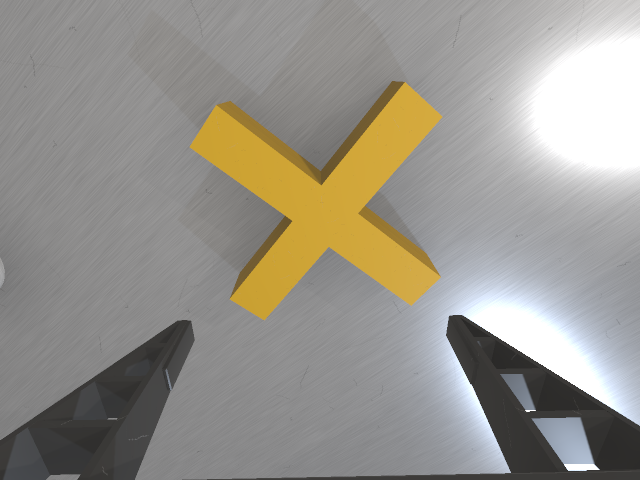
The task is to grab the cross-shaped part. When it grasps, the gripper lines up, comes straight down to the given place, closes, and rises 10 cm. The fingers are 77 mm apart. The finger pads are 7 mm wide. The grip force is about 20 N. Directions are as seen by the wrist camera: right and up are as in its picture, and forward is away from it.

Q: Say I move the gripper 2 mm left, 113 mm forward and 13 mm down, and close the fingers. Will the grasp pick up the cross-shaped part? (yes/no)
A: no
